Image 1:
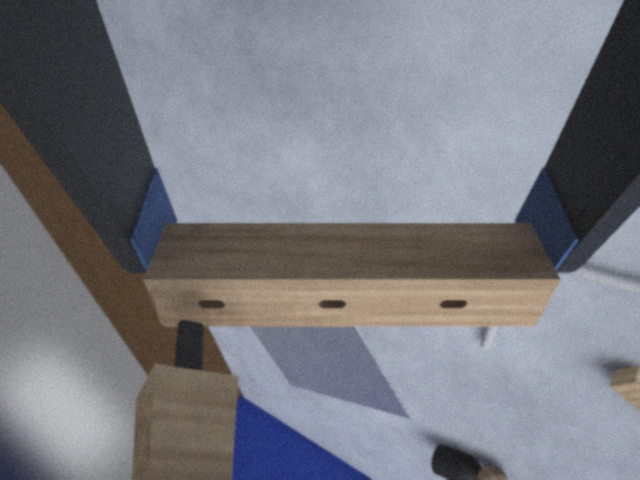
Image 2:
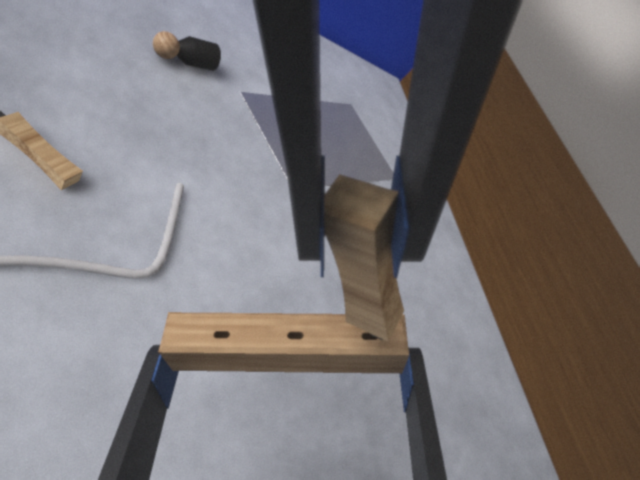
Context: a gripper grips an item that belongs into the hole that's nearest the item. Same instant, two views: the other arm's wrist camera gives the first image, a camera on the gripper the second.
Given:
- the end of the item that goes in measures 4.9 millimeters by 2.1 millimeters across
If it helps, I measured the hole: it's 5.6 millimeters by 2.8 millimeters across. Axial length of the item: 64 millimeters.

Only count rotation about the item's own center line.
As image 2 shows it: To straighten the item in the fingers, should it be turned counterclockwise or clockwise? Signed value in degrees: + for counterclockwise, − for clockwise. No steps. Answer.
30

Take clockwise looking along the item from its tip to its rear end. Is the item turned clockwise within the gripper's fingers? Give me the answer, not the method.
No

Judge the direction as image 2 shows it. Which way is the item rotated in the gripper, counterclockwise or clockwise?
Clockwise

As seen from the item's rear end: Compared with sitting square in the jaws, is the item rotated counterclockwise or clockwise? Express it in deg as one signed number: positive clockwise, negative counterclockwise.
30
